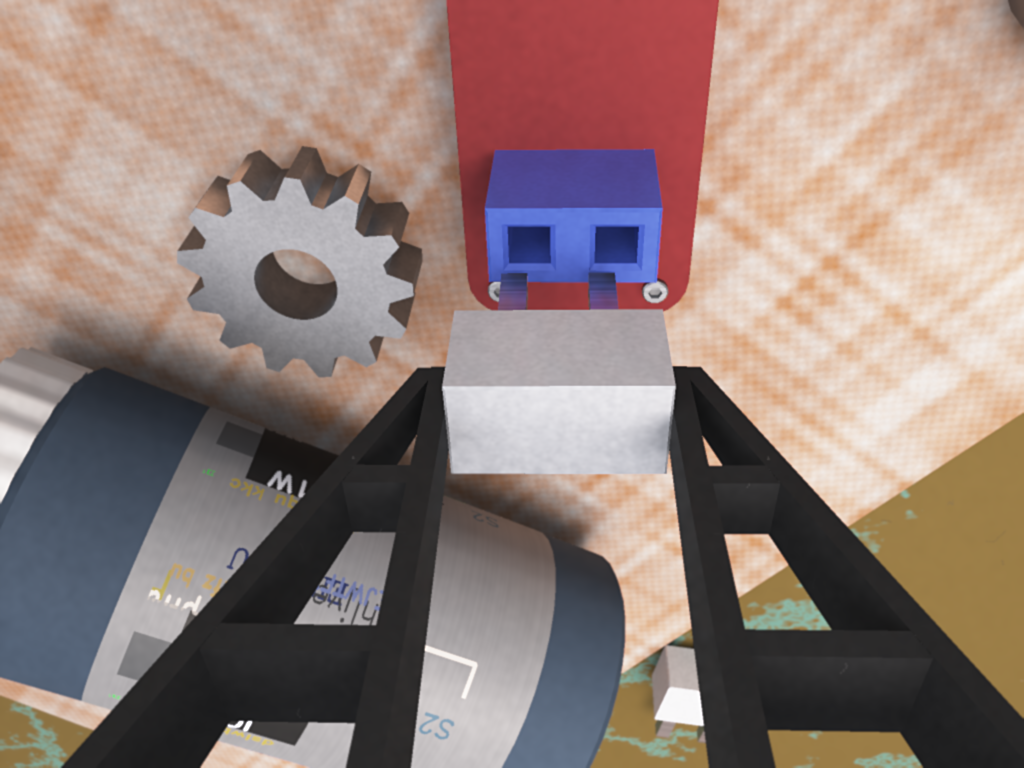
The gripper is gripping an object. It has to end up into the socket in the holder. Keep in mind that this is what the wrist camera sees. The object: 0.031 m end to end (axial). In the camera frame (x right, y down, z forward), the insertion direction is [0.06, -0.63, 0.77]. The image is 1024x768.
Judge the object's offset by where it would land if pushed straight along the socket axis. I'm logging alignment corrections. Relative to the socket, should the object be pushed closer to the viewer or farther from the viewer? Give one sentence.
It should be pushed closer to the viewer.

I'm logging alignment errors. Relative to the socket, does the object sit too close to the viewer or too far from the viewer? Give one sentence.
It sits too far from the viewer.

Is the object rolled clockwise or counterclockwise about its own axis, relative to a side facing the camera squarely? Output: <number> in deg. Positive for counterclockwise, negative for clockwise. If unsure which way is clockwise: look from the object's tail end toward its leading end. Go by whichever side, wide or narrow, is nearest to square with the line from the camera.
0

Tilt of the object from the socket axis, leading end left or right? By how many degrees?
Left, 1 degree

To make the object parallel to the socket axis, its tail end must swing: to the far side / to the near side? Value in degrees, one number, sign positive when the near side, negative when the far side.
-1

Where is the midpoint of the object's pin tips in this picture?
x=557, y=284

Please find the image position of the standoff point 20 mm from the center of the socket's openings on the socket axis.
x=571, y=333

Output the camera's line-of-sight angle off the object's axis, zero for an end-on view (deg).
32 degrees

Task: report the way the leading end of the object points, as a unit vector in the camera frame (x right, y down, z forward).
[0.04, -0.62, 0.78]

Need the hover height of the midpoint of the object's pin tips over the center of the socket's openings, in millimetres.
2.6 mm

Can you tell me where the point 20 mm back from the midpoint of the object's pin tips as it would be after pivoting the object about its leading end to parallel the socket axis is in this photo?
x=554, y=374

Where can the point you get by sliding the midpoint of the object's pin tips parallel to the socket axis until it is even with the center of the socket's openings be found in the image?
x=558, y=273
